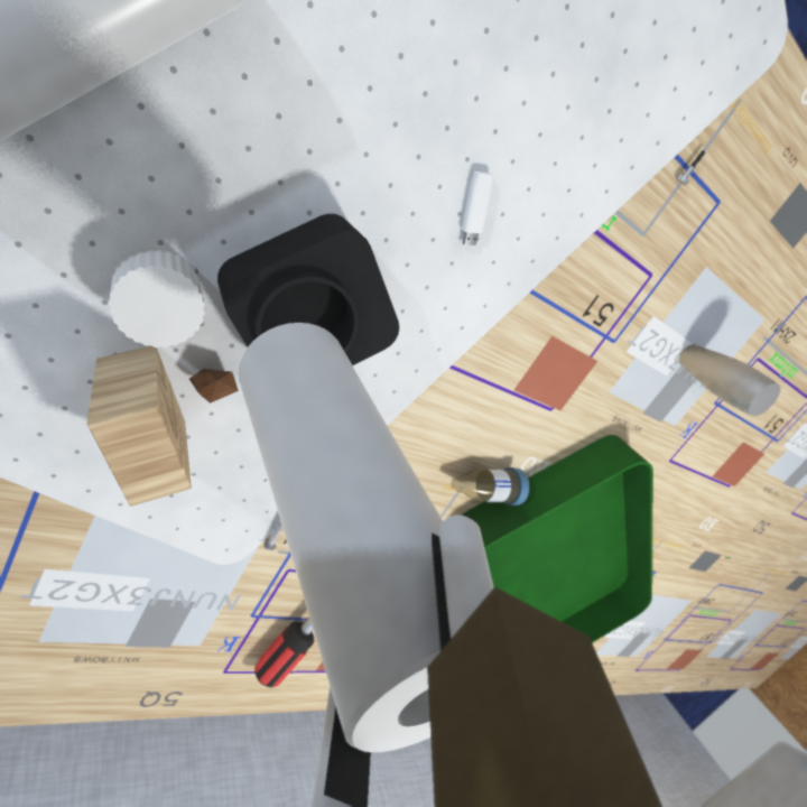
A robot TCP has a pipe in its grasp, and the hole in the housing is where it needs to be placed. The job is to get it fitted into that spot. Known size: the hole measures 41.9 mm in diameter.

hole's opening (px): (309, 327)
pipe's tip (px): (293, 369)
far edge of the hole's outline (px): (326, 363)
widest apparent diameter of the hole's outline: 94 px
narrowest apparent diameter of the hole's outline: 84 px
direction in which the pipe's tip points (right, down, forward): [-0.38, -0.59, 0.71]
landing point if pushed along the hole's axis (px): (273, 323)
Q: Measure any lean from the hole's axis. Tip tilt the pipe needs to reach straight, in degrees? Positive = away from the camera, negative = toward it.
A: +5°
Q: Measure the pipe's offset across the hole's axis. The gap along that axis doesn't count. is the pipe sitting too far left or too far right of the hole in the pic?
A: too far left
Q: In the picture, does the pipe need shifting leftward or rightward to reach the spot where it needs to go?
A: It needs shifting rightward.
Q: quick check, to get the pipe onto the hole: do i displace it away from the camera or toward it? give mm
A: away from the camera, 9.0 mm
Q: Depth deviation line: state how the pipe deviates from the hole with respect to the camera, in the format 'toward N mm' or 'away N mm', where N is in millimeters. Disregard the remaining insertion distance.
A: toward 9.0 mm
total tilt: 5°
